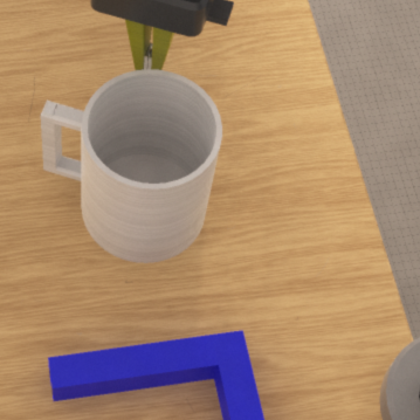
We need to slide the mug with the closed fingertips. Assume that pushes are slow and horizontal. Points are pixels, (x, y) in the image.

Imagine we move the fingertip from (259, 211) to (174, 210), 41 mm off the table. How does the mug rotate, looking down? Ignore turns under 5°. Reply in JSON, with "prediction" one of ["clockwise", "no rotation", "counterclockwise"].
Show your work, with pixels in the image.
In the image, it goes mostly left.
The center of mass is at (137, 172).
The push's line passes below the center of mass.
Pushing left, below the center of mass, turns it clockwise.
Answer: {"prediction": "clockwise"}
